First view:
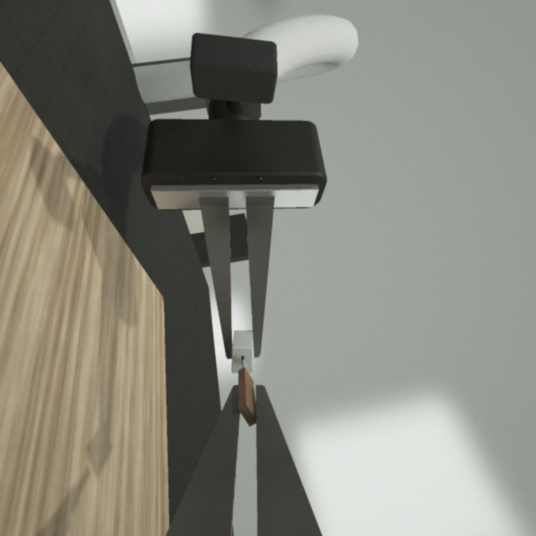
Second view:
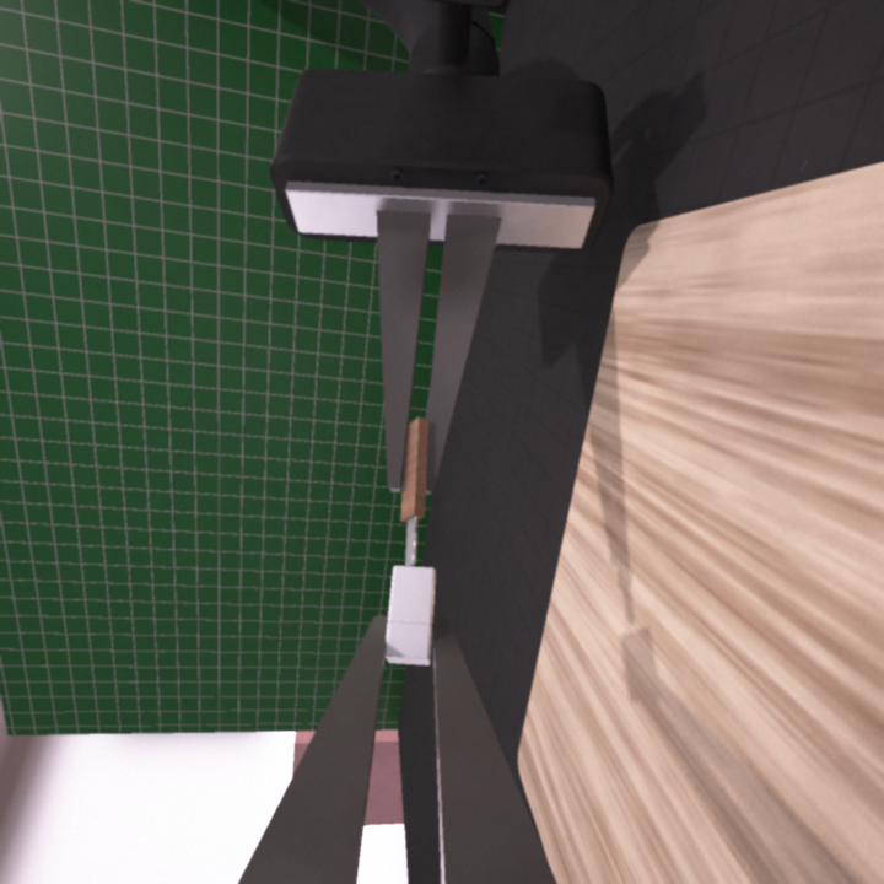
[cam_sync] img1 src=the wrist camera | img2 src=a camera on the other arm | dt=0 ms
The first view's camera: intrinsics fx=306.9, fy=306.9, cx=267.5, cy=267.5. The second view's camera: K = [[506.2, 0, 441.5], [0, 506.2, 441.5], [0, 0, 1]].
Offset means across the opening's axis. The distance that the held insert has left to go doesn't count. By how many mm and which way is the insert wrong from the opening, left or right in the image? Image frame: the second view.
1.7 mm left
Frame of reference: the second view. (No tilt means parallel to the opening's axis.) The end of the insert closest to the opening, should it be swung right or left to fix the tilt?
It should be swung left.
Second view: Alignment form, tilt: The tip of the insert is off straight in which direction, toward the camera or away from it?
The tip is off straight by 4° away from the camera.
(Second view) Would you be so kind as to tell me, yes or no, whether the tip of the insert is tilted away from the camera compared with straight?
Yes
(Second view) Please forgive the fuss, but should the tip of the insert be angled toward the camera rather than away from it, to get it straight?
Yes
